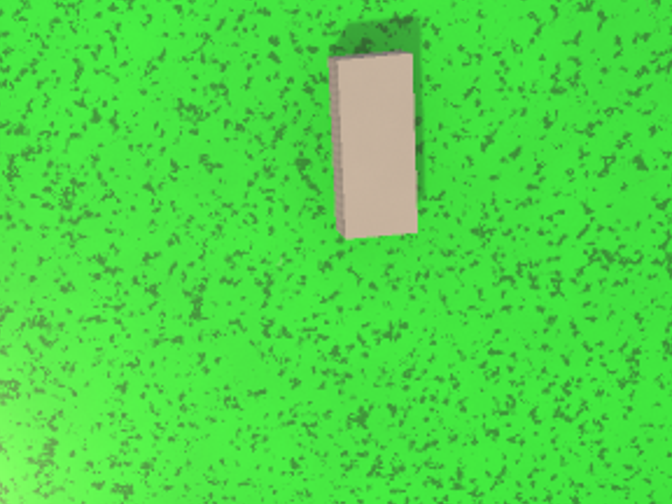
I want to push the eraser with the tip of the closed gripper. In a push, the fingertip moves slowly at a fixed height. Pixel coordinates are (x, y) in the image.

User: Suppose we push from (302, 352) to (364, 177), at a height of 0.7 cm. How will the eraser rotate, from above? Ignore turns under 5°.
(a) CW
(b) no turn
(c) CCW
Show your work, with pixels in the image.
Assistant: In the image, it goes mostly up.
The center of mass is at (372, 144).
The push's line passes through the center of mass.
Pushing up, through the center of mass, slides it with almost no turn.
Answer: b
